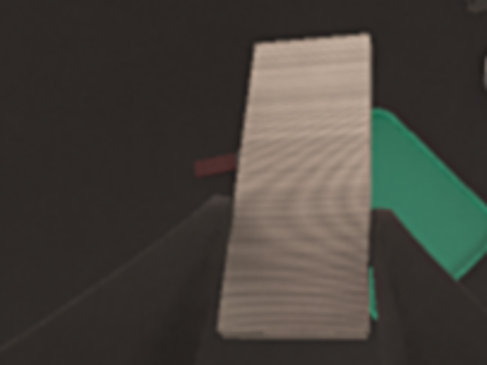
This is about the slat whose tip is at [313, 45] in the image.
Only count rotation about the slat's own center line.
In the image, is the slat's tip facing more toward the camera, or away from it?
Away

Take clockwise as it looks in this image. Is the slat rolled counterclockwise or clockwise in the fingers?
Counterclockwise
